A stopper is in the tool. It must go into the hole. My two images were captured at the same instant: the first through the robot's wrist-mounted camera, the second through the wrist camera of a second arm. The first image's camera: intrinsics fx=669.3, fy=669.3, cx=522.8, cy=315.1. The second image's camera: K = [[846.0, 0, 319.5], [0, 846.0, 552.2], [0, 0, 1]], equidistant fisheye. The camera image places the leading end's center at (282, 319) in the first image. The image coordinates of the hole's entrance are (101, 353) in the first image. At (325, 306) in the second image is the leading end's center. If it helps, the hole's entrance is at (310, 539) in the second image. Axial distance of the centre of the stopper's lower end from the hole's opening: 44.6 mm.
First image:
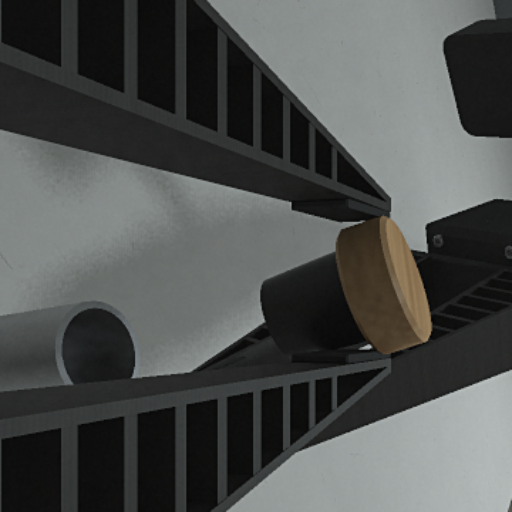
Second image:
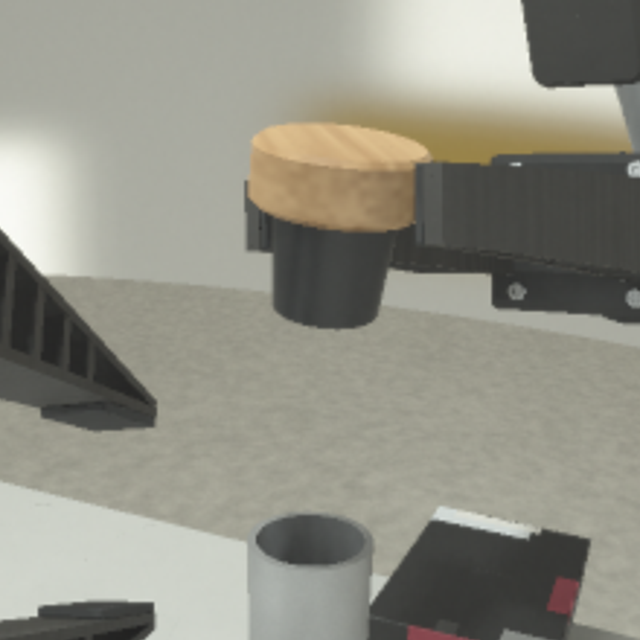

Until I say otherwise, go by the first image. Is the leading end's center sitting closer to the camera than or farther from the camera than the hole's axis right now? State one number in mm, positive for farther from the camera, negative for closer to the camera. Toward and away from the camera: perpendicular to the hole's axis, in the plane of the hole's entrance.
-0.2

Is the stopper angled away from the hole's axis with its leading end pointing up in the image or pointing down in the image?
down
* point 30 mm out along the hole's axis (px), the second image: (314, 387)
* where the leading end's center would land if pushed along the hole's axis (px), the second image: (317, 540)

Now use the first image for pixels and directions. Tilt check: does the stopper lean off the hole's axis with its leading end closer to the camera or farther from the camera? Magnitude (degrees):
7° closer

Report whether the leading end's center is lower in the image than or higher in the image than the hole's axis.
higher
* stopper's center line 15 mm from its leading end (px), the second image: (334, 222)
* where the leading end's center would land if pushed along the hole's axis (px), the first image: (99, 347)
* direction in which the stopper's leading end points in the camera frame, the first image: [-0.95, 0.31, 0.04]
